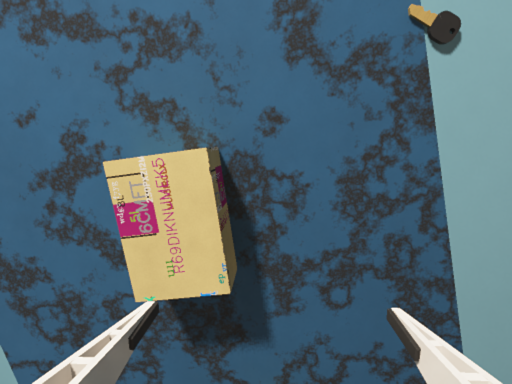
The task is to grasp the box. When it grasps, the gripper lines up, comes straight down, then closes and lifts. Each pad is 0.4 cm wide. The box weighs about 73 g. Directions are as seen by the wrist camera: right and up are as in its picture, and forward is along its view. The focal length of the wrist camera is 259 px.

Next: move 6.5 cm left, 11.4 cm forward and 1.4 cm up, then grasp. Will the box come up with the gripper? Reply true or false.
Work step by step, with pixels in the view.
Open fingertips: [132, 229] and [234, 230]
Their height above the table: 1.0 cm
Way in: clear.
The fingers overlap it by 2.8 cm from their tips.
Width at the pads: 7.2 cm
Once gripped, the pads press on it about 5° from head-on.
Weight: about 73 g
Center of mass: [178, 221], 0.9 cm horizontally from the middle of where it's gripped
The pads can hold that.
Answer: true

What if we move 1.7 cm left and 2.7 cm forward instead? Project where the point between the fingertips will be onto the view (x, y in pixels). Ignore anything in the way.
[232, 284]

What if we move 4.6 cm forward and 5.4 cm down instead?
[265, 369]

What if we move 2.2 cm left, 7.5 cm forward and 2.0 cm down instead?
[230, 288]

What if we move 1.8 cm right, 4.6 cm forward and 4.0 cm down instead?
[298, 344]
